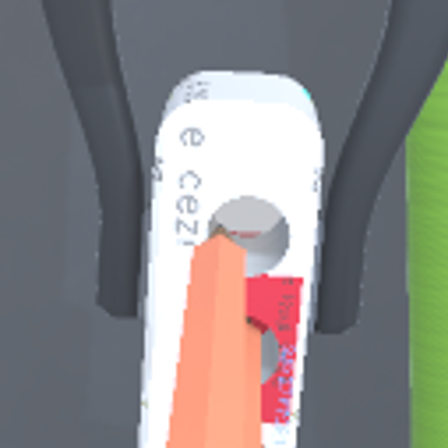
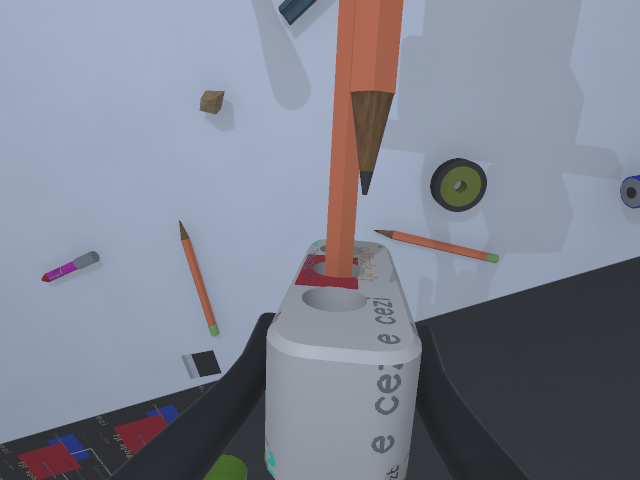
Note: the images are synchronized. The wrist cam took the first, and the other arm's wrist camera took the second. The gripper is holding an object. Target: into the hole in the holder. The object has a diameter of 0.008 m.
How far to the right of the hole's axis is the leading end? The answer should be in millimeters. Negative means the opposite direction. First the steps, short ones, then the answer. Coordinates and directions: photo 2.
Leading end at x=364, y=194, hole at x=334, y=298
Gap along the axis ≈ 22.4 mm
Pushed straight in, it lands at x=355, y=316
Its miss has a component of 22.3 px to the right
Scale that way ≈ 5.15 px/mm
Offset = 22.3 / 5.15 = 4.3 mm
So: 4.3

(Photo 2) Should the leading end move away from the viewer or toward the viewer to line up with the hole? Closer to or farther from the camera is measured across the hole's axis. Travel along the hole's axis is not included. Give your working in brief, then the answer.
Photo 2: leading end at x=364, y=194, hole at x=334, y=298
Photo 1: leading end at x=220, y=227, hole at x=247, y=236
Let g be the gap along the axis, d the offset away from photo 2's camera, and s the offset to the right in photo 2
s ≈ 4.3 mm
In photo 2 it looks 17.7 mm out along the axis: 0.93 g + 0.38 d - 0.01 s = 17.7
In photo 1 it looks -1.3 mm out along the axis: 0.3 g + 0.95 d - 0.06 s = -1.3
Solving: g = 22.4 mm, d = -8.2 mm
So: away

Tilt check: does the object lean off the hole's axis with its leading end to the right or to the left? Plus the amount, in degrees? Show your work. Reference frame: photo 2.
Leading end at x=364, y=194
20 mm back along its center line: x=374, y=67
If it were straight, that would be at x=374, y=67
The difference has a component of 0.0 px to the right
At about 6.39 px/mm, that's 0.0 / 6.39 = 0.0 mm
Its tail end leans asin(0.0 / 20) = 0° that way
So: 0 degrees
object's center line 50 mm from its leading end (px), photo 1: x=210, y=366
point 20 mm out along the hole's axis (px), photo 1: x=247, y=278
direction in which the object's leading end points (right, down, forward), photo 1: [0.11, -0.32, 0.94]
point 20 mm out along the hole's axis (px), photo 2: x=340, y=201
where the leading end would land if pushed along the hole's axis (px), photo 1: x=224, y=185

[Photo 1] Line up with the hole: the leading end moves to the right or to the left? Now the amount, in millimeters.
right, 4.0 mm
